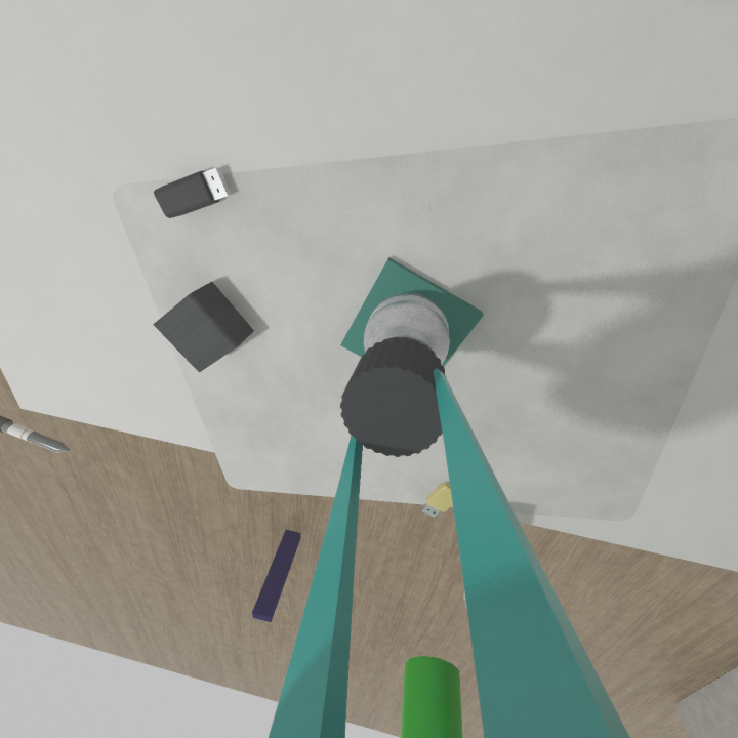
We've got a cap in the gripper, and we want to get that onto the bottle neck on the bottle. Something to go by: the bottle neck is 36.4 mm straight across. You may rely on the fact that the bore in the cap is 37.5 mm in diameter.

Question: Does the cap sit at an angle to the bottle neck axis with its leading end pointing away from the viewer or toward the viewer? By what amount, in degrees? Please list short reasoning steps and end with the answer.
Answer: If it were straight, the cap would be seen about 33° from end-on
It's seen about 29° from end-on
Its tail end leans 33 - 29 = 4° toward the viewer, so its leading end points away from the viewer
Answer: Away, 4°
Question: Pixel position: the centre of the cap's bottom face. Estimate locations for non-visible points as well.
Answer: (400, 379)
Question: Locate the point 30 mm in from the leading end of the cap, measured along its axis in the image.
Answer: (391, 414)
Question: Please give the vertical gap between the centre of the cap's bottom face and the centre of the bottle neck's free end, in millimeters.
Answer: 13.0 mm
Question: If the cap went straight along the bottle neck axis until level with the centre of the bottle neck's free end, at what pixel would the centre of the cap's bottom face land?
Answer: (402, 365)
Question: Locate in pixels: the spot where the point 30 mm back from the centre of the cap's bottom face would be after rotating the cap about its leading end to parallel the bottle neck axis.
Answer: (393, 418)
